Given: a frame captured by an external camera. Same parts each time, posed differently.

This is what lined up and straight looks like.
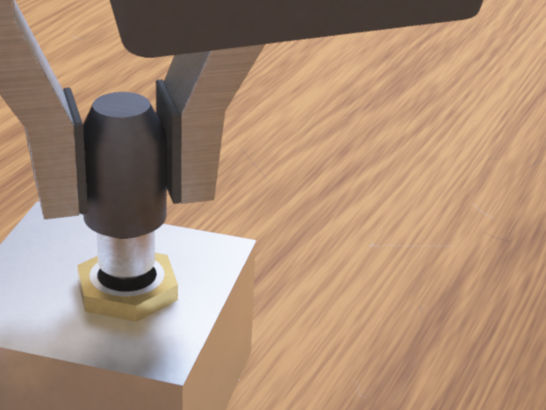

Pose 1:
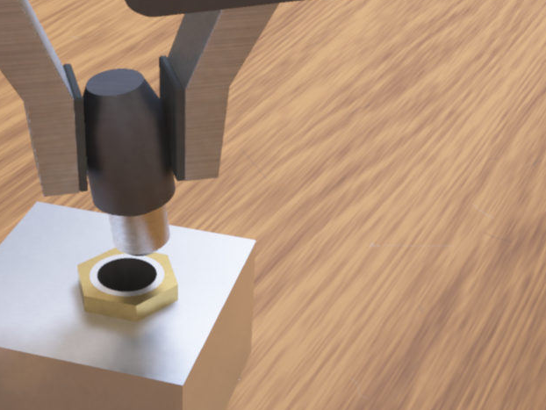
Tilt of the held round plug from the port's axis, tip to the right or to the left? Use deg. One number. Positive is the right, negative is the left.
7
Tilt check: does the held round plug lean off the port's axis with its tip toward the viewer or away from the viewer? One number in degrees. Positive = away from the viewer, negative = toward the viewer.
2
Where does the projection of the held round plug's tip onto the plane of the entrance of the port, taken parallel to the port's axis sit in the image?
[143, 270]

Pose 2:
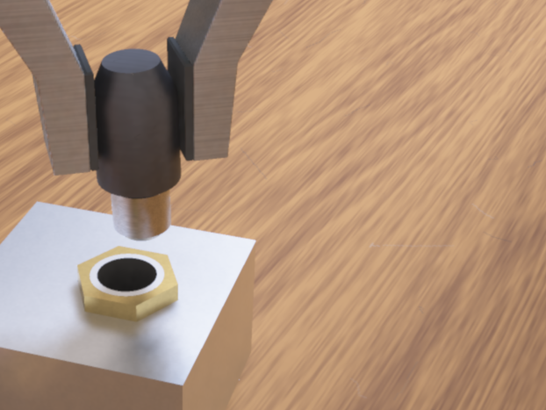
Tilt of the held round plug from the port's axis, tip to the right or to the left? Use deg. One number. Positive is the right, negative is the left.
2
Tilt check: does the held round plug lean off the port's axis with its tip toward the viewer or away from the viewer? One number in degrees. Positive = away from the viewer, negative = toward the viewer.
0
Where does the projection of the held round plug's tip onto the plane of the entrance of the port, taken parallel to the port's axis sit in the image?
[143, 270]

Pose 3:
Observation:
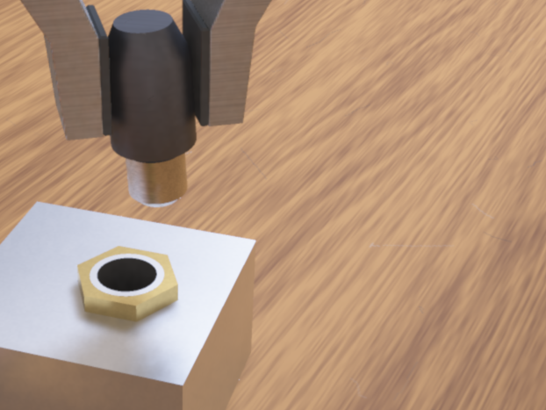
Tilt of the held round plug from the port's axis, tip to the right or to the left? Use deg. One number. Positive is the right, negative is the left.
4
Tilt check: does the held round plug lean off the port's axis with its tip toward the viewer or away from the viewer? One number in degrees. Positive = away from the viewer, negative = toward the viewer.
1
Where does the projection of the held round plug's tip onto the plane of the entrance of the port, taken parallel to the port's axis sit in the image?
[159, 269]

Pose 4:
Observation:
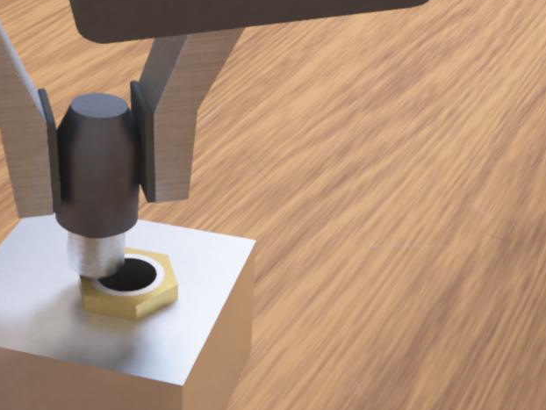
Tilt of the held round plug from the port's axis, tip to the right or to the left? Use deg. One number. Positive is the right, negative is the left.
-4
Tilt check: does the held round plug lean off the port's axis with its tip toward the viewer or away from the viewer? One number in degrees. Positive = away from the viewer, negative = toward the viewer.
0
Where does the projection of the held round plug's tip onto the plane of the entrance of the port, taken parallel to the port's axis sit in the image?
[95, 269]

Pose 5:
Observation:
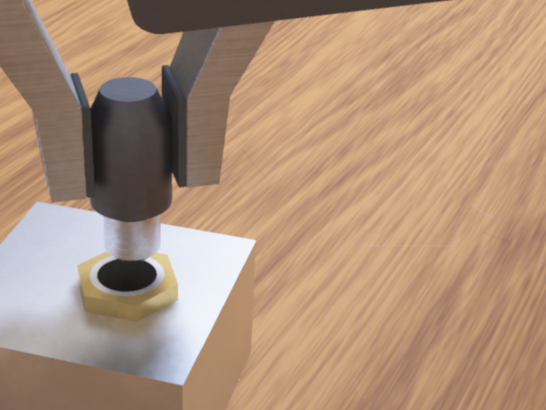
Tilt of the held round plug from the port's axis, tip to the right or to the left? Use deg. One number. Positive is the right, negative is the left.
0
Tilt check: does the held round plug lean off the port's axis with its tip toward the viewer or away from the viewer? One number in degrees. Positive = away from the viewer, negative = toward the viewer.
0
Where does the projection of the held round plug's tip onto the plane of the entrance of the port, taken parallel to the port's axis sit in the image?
[133, 262]

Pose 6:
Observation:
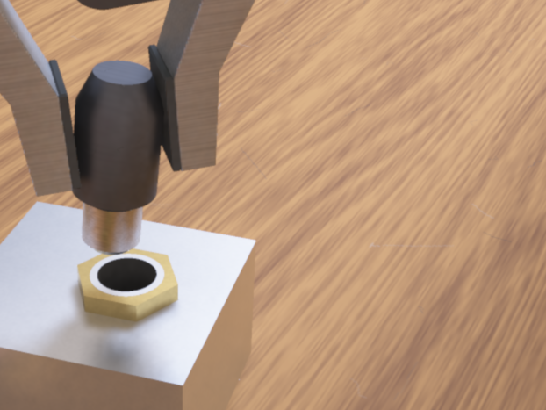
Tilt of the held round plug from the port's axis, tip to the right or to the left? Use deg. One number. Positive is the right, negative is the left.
-5
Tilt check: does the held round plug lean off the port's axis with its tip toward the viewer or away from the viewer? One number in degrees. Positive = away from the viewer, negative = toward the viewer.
-1
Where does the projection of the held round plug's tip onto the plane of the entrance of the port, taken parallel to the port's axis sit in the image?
[112, 281]

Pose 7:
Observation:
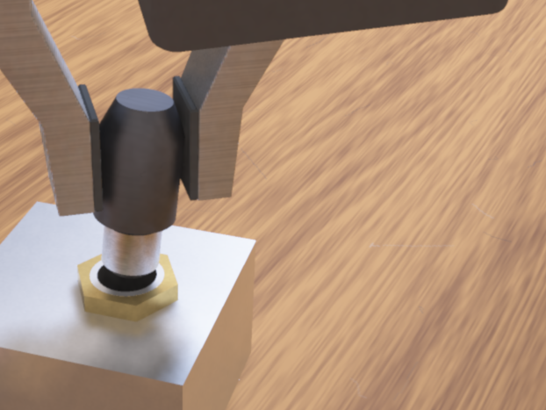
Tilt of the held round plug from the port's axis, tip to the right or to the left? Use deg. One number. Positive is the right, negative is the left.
-6
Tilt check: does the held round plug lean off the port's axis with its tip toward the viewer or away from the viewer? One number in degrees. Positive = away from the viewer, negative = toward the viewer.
-3
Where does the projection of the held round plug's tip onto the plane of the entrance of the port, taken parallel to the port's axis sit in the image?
[129, 278]
